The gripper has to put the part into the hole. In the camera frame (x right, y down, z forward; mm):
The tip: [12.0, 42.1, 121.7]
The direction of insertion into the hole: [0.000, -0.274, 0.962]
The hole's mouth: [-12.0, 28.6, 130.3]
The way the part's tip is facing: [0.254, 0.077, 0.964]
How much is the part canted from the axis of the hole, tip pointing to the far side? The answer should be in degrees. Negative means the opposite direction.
20.5

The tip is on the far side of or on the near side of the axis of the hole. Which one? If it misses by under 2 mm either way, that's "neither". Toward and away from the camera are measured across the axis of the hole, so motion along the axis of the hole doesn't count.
far side

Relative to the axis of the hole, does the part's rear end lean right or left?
left

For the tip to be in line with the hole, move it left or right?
left
